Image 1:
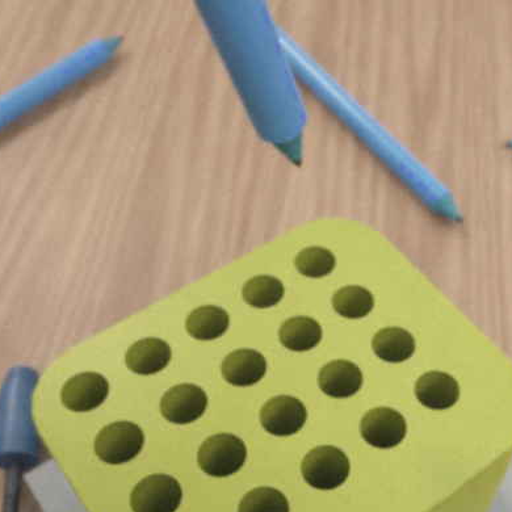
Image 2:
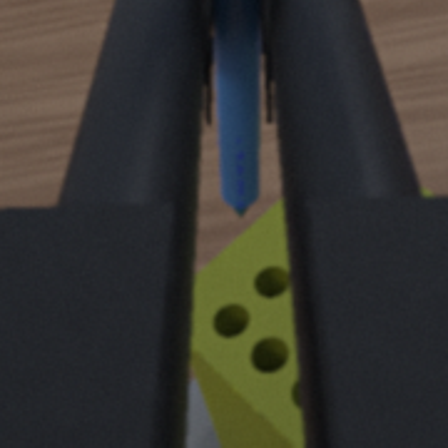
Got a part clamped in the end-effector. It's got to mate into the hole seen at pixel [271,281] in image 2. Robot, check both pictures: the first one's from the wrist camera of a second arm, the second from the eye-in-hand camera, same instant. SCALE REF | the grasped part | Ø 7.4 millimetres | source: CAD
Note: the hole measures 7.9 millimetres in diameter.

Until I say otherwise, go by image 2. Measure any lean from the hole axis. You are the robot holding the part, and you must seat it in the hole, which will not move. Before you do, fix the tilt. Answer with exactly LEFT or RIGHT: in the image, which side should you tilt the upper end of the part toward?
LEFT
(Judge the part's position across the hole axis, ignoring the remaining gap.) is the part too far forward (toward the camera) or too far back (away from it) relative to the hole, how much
too far forward, 8.0 mm
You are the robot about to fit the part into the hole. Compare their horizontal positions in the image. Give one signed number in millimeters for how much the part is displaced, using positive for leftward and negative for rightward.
+2.4 mm
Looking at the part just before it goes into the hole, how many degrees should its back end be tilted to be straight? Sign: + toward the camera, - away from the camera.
-13°
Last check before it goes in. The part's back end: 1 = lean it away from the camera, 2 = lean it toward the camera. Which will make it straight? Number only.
1
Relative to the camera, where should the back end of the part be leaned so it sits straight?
Away from the camera
